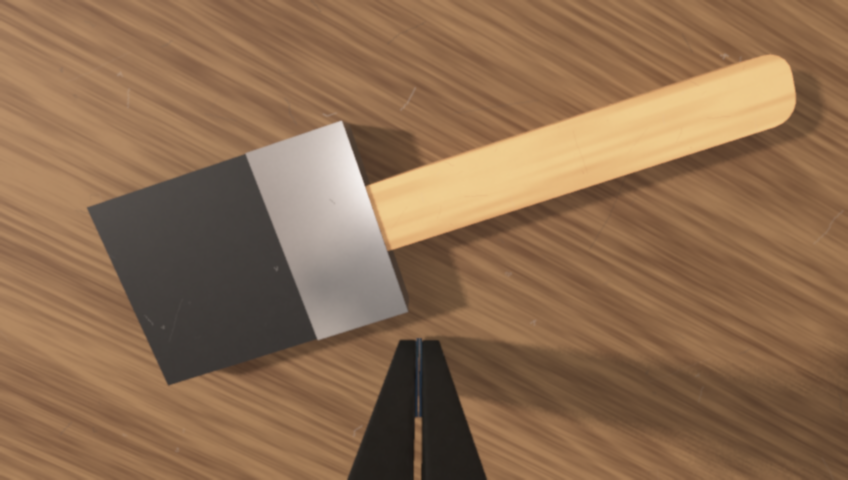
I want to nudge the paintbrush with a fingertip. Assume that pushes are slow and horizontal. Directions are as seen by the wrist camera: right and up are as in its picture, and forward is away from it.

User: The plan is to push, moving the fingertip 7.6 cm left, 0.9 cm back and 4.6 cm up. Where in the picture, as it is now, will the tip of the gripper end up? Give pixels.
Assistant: (144, 209)

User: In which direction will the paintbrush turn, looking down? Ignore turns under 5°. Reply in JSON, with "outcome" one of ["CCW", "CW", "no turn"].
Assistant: {"outcome": "CW"}

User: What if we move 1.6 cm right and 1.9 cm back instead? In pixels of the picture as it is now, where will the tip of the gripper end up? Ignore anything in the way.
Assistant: (479, 384)

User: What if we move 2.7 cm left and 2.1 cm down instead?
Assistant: (328, 436)

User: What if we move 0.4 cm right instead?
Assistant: (433, 365)
